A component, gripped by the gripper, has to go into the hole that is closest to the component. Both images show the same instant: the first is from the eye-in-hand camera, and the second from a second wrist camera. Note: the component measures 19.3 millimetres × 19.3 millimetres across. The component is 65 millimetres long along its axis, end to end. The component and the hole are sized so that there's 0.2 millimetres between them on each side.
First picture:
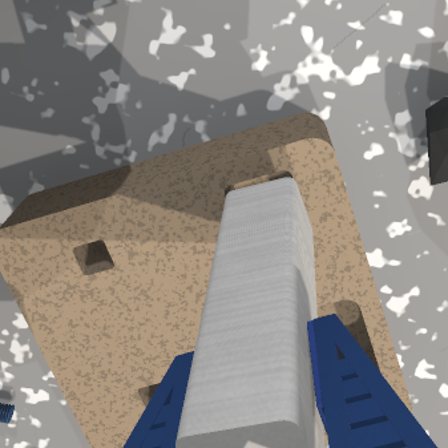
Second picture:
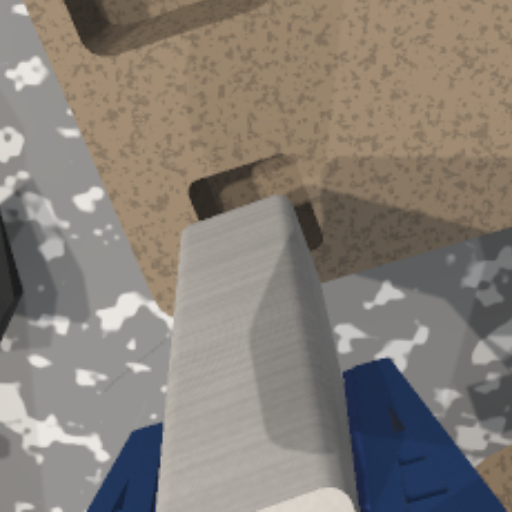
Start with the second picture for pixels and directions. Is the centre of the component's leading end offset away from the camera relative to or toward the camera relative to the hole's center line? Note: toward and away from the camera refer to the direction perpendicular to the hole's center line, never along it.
away
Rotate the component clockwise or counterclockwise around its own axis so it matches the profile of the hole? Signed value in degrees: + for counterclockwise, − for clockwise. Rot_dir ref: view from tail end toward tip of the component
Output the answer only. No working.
0
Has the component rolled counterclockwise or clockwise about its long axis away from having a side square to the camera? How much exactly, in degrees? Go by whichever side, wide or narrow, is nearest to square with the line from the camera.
counterclockwise, 15°
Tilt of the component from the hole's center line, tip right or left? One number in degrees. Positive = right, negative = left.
-3
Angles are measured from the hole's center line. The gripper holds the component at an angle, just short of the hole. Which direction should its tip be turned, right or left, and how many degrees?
Right, 3 degrees
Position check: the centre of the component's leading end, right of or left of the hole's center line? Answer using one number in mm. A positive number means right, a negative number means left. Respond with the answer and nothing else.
-1
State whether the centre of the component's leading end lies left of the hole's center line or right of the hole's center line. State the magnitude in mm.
left, 1 mm
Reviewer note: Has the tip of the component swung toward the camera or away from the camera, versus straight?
The tip has swung 6° away from the camera.
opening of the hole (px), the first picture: [266, 208]
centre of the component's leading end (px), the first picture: [269, 214]
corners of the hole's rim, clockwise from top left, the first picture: [221, 187], [289, 167], [309, 228], [243, 247]
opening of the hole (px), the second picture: [256, 215]
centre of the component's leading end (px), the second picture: [251, 261]
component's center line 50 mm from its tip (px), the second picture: [268, 480]
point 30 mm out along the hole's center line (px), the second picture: [253, 326]
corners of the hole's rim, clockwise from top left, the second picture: [183, 183], [291, 150], [326, 246], [222, 277]
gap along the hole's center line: 9 mm
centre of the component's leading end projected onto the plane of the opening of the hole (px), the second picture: [252, 231]
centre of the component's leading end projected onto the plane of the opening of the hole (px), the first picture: [268, 198]
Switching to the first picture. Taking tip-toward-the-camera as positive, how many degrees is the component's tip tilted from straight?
6 degrees
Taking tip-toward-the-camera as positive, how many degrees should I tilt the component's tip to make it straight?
-6 degrees
